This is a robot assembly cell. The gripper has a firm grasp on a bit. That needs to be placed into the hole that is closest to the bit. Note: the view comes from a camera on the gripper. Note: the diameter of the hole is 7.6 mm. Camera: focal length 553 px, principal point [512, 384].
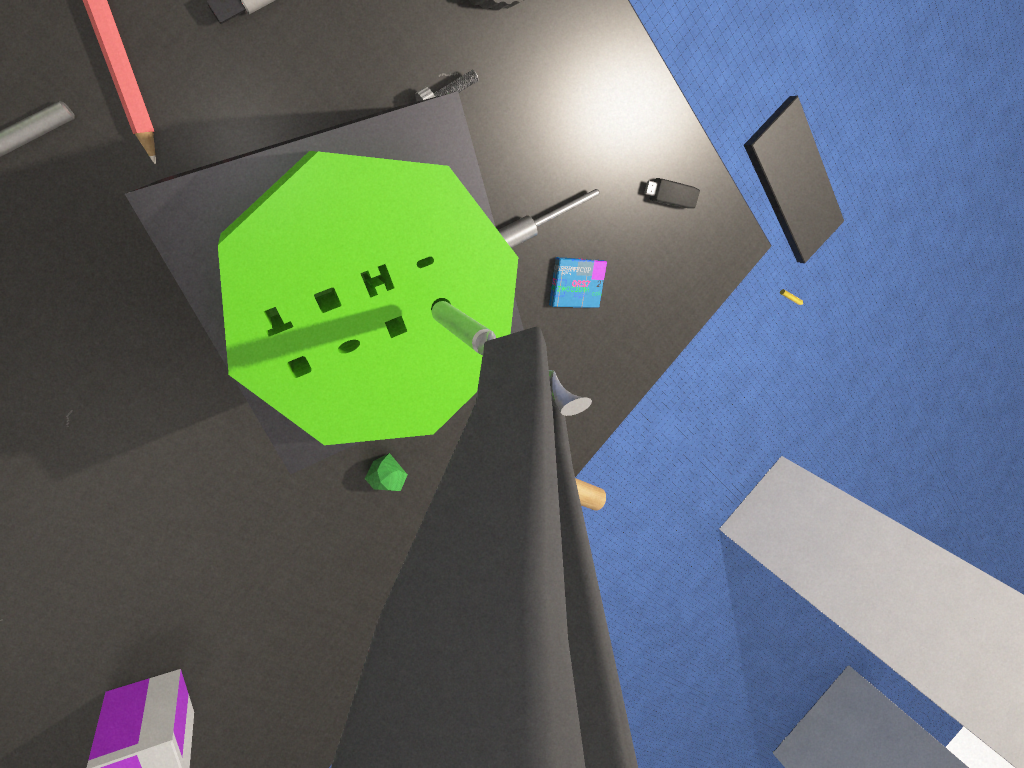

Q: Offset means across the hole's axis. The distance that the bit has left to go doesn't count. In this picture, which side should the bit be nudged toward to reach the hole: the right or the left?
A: It should be nudged toward the right.
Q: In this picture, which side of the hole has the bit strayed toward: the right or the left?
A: It has strayed toward the left.
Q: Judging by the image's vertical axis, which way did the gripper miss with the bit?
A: Up
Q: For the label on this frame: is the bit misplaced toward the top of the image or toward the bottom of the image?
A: Top
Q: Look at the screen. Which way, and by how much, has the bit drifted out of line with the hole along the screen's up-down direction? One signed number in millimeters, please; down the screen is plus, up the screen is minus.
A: -2 mm
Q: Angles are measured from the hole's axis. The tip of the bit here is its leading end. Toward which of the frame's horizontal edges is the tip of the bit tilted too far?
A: Toward the bottom edge
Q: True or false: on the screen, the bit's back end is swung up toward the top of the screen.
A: True
